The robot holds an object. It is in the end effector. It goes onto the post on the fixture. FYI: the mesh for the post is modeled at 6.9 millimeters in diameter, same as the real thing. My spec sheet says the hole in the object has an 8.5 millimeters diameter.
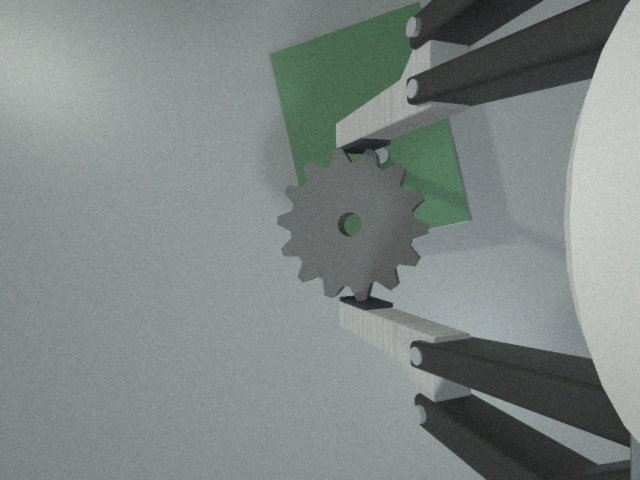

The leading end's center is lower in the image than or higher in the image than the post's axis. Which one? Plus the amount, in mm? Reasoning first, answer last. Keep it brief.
Leading end at [355, 225], post at [379, 155]
Gap along the axis ≈ 17.7 mm
Pushed straight on, it lands at [362, 225]
Its miss has a component of 69.3 px toward the bottom of the picture
Scale that way ≈ 2.42 px/mm
Offset = 69.3 / 2.42 = 28.6 mm
Answer: 28.6 mm lower

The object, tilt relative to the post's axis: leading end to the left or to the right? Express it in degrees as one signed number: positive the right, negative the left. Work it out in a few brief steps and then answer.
Leading end at [355, 225]
10 mm back along its center line: [350, 224]
If it were straight, that would be at [350, 225]
The difference has a component of 0.0 px to the left
At about 2.77 px/mm, that's 0.0 / 2.77 = 0.0 mm
Its back end leans asin(0.0 / 10) = 0° that way
Answer: 0

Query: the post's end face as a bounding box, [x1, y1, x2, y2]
[371, 147, 387, 163]

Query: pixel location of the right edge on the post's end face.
[388, 155]

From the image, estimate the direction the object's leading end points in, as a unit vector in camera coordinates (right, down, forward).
[0.25, 0.00, 0.97]

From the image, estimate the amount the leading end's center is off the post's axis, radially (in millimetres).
29.5
